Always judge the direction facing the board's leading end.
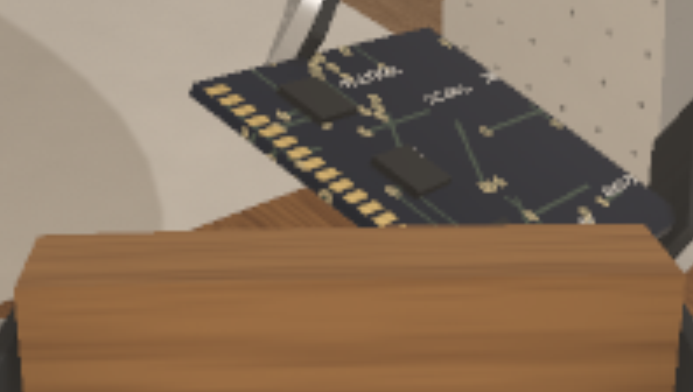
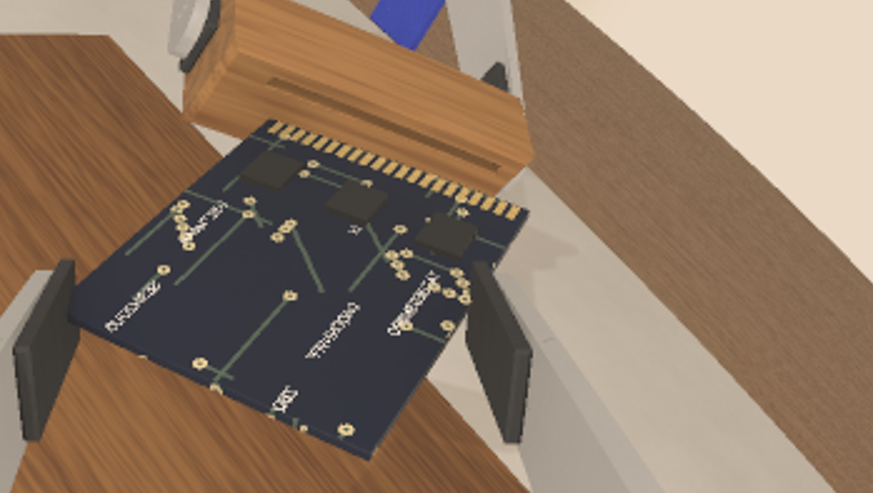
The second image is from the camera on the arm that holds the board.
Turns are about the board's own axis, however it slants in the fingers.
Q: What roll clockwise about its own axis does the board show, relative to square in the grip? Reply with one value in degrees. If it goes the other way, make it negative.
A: -3
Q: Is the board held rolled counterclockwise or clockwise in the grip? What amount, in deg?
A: counterclockwise, 3 degrees
